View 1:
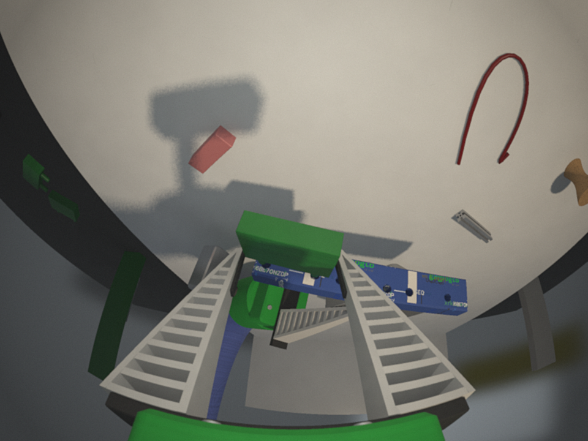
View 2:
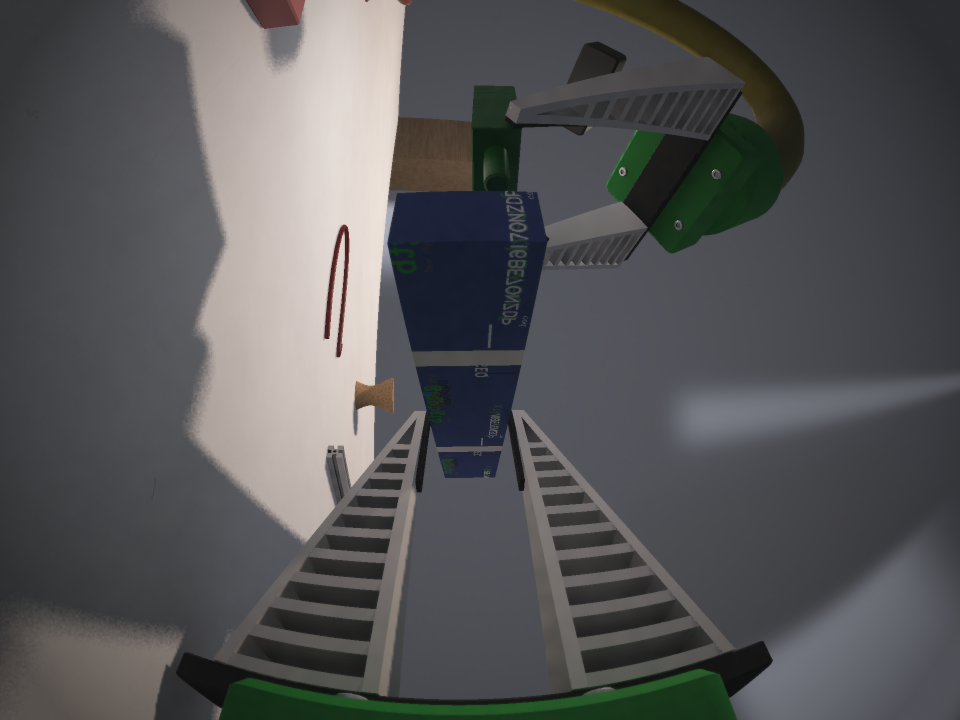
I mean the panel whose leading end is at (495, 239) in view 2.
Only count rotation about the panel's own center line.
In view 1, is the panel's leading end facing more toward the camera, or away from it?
away
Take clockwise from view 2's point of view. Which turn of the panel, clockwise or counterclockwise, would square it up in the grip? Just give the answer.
clockwise
